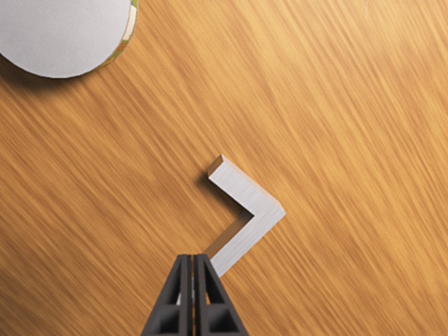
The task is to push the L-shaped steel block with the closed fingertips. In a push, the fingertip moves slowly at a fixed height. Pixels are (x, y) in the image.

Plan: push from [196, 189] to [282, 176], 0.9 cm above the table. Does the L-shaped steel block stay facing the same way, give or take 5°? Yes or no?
No
